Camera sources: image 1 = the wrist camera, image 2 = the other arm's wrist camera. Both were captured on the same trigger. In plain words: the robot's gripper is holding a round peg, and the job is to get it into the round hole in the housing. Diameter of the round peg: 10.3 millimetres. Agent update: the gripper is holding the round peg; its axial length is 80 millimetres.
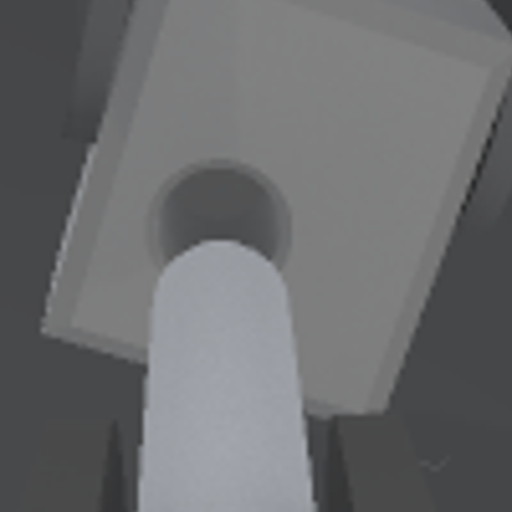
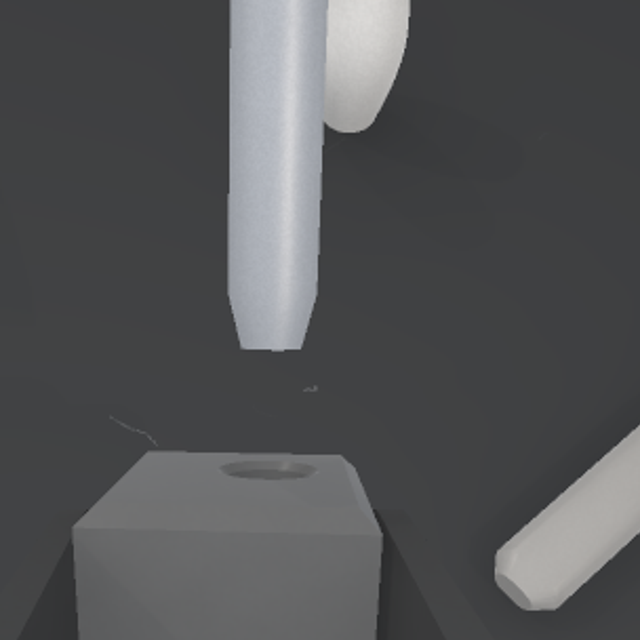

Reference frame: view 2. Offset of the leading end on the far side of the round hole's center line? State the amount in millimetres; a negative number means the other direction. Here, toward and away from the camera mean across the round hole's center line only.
0.0
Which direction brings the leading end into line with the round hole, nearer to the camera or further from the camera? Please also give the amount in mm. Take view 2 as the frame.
0.0 mm
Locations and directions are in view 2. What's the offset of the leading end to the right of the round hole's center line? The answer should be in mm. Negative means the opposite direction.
0.0
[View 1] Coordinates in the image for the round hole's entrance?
(219, 232)
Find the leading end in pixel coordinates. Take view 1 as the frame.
(220, 284)
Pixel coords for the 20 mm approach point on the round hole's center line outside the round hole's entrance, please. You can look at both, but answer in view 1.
(220, 305)
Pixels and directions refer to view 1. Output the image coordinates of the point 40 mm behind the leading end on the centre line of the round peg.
(225, 482)
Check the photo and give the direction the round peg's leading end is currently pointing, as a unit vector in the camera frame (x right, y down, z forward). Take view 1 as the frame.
[-0.02, -0.43, 0.90]
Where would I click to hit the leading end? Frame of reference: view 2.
(271, 348)
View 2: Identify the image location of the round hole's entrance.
(268, 469)
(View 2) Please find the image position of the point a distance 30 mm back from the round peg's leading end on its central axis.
(277, 60)
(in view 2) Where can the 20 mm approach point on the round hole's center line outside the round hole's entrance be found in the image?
(272, 300)
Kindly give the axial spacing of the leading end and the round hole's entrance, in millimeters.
14.6 mm
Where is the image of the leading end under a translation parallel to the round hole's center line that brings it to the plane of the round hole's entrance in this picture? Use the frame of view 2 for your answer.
(268, 469)
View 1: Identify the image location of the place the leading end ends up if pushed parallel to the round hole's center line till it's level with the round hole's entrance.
(219, 232)
